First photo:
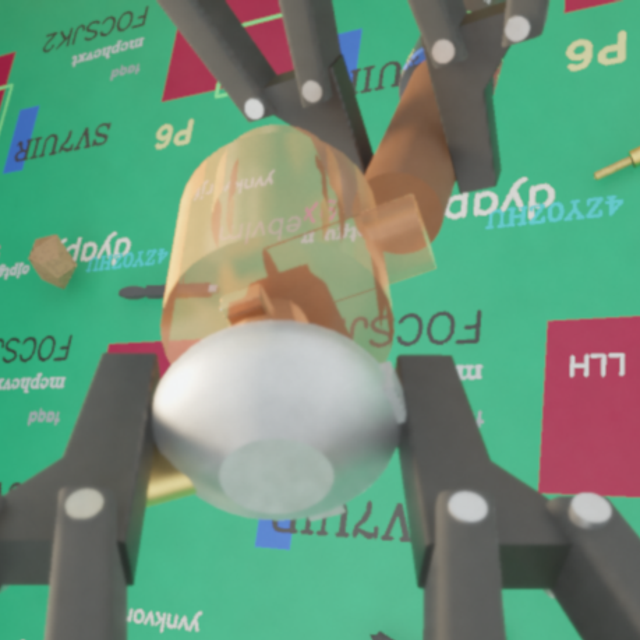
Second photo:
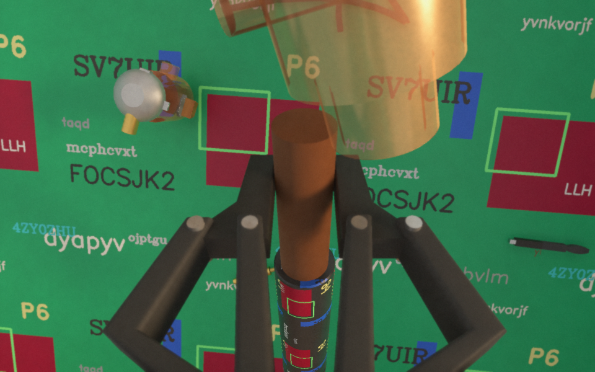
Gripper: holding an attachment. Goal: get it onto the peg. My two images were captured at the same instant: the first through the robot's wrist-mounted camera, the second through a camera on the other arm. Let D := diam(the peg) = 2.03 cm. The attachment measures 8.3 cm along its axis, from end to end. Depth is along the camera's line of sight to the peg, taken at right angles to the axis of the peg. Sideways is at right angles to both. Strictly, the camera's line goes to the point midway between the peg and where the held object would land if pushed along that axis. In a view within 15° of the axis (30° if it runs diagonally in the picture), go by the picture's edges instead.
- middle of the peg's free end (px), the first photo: [396, 214]
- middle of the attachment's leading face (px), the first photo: [278, 184]
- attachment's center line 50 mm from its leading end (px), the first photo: [277, 331]
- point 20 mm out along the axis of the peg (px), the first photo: [377, 264]
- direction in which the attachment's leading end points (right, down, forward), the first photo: [0.01, -0.70, 0.71]
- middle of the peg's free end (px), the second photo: [304, 124]
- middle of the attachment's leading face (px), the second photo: [382, 130]
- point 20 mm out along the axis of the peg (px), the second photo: [304, 60]
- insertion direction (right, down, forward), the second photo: [0.00, 0.75, 0.66]
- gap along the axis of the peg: 8.8 mm
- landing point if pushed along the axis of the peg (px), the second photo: [378, 158]
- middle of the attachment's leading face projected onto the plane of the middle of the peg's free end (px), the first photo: [290, 165]
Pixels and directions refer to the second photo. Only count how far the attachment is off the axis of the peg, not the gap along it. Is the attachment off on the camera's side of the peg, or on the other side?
the camera's side
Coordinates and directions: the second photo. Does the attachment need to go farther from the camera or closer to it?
Farther from the camera, by 14.7 mm.
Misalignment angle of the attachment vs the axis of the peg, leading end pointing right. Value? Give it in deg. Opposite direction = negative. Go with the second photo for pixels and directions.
17
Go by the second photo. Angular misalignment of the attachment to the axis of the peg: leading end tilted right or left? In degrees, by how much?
right, 17 deg
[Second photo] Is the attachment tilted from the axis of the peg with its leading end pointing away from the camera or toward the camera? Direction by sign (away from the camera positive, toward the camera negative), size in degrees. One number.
-4
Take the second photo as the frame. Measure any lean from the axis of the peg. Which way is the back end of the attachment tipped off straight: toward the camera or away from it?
The back end is tipped away from the camera.
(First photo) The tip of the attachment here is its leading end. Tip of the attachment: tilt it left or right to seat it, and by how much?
Right by 16°
